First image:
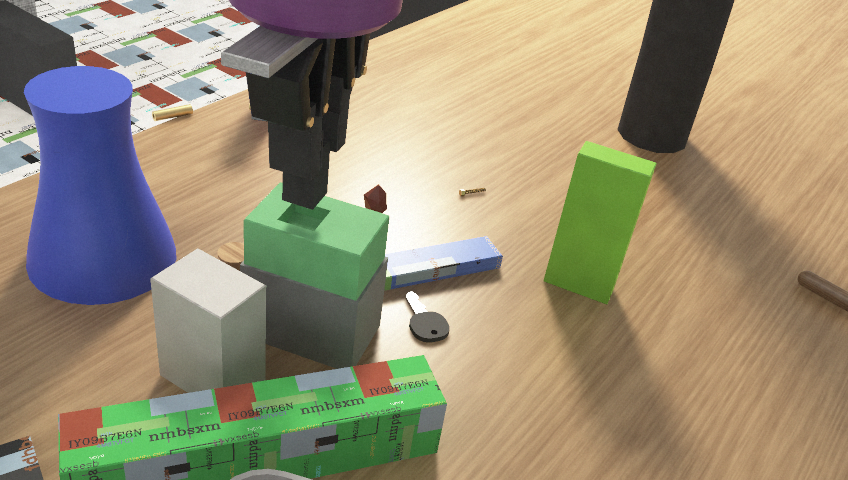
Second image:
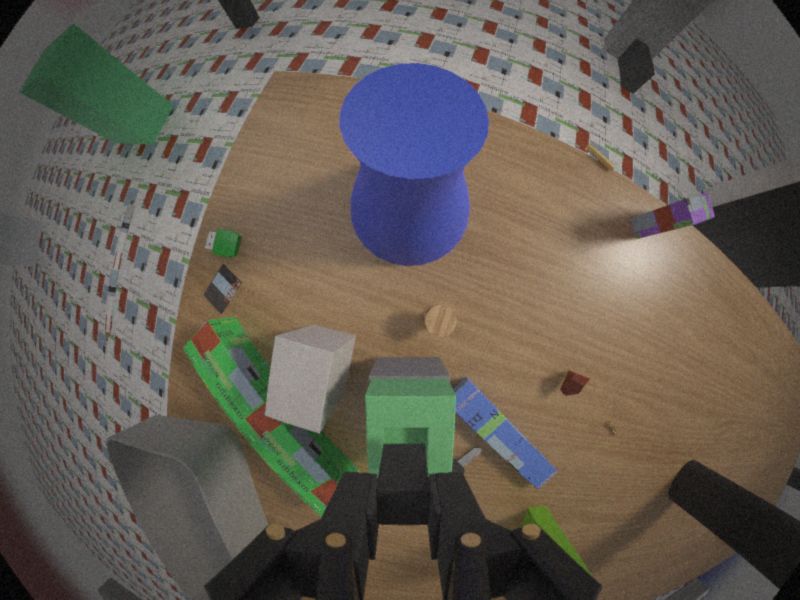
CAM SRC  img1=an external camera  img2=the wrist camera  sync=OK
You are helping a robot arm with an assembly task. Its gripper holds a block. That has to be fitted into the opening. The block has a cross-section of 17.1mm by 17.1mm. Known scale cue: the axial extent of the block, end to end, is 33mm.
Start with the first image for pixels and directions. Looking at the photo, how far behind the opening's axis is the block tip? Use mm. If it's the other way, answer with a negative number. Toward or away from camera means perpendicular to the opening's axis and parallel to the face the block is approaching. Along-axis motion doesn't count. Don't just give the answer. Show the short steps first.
The first image: tip at [304, 197], opening at [304, 215]
The second image: tip at [404, 460], opening at [405, 447]
Let g be the gap along the axis, d the offset away from the first image's camera, and s the offset to the right in the first image
s ≈ -0.2 mm
In the first image it looks 9.3 mm out along the axis: 0.81 g + 0.58 d = 9.3
In the second image it looks -0.7 mm across the axis (right is positive): 0.91 d + 0.41 s = -0.7
Solving: g = 12.0 mm, d = -0.7 mm
So: -0.7
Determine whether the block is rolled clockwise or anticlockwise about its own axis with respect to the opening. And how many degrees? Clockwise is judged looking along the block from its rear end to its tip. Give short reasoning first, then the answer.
Across its tip, its midline runs from [289, 192] to [320, 201]
Matched to the opening, that would run from [289, 192] to [320, 201]
So it's rolled about 0°
So: 0°
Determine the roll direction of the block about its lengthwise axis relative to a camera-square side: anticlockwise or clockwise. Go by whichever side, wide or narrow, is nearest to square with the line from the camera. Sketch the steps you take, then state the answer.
Across its tip, its midline runs from [289, 192] to [320, 201]
Square to the camera, that would run from [287, 196] to [321, 197]
So it's rolled about 24° clockwise
So: Clockwise
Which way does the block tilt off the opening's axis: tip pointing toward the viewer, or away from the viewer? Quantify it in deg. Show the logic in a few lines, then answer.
If it were straight, the block would be seen about 56° from end-on
It's seen about 55° from end-on
Its rear end leans 56 - 55 = 1° toward the viewer, so its tip points away from the viewer
So: Away, 1°
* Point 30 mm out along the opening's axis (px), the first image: [306, 166]
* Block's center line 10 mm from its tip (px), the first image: [305, 180]
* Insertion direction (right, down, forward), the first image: [-0.12, 0.79, 0.61]
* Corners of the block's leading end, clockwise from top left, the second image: [383, 442], [424, 443], [423, 475], [384, 475]
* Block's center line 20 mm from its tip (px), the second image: [403, 487]
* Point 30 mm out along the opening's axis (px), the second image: [405, 483]
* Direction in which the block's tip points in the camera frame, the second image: [0.01, -0.01, 1.00]
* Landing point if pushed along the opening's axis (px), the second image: [404, 447]
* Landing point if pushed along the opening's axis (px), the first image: [304, 215]
